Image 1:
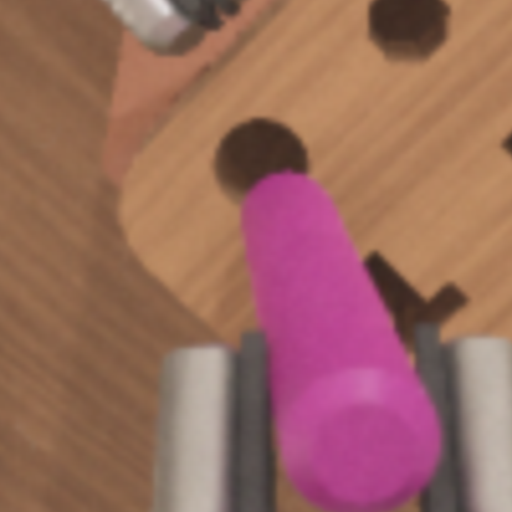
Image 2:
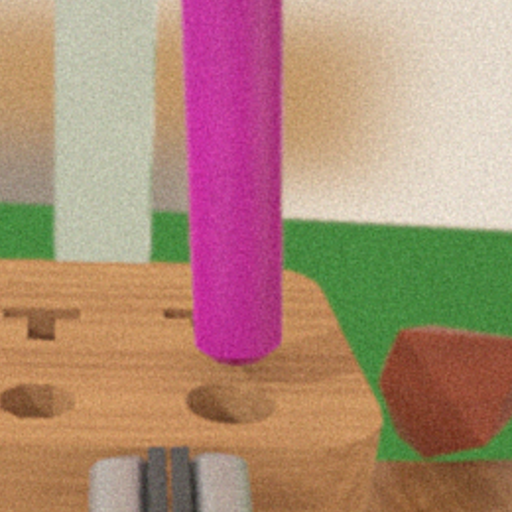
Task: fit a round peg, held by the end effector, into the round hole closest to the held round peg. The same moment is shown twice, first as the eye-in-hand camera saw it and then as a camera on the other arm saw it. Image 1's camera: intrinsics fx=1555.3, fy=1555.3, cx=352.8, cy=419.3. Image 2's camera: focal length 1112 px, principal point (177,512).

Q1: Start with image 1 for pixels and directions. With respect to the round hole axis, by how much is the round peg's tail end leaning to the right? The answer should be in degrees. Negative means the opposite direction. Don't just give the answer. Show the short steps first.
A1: Tip at (287,216)
50 mm back along its center line: (320,320)
If it were straight, that would be at (275,348)
The difference has a component of 45.4 px to the right
At about 10.47 px/mm, that's 45.4 / 10.47 = 4.3 mm
Its tail end leans asin(4.3 / 50) = 5° that way, so its tip points to the left
Final answer: +5

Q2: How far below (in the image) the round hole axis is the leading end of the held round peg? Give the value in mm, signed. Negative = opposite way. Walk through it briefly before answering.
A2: Tip at (287,216), round hole at (261,166)
Gap along the axis ≈ 4.3 mm
Pushed straight in, it lands at (287,208)
Its miss has a component of 42.6 px toward the bottom of the picture
Scale that way ≈ 7.72 px/mm
Offset = 42.6 / 7.72 = 5.5 mm
Final answer: +5.5

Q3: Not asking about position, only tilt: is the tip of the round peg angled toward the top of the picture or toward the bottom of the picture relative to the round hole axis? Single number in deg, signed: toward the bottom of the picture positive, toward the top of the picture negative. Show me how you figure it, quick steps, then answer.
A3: Tip at (287,216)
50 mm back along its center line: (320,320)
If it were straight, that would be at (275,348)
The difference has a component of 26.0 px toward the top of the picture
At about 9.92 px/mm, that's 26.0 / 9.92 = 2.6 mm
Its tail end leans asin(2.6 / 50) = 3° that way, so its tip points toward the bottom of the picture
Final answer: +3

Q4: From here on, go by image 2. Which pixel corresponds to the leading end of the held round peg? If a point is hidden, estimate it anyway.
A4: (238,353)

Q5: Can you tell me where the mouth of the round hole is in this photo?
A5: (230,402)

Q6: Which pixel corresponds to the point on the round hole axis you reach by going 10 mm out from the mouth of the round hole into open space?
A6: (236,333)

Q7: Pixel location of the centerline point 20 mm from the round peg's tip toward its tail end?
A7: (235,208)

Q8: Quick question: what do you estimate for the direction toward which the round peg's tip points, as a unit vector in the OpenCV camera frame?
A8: [0.05, 0.85, 0.53]

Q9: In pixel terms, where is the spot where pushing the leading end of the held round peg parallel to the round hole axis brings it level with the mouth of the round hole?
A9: (235,382)

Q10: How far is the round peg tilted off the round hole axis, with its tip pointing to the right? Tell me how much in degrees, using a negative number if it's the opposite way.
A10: +6
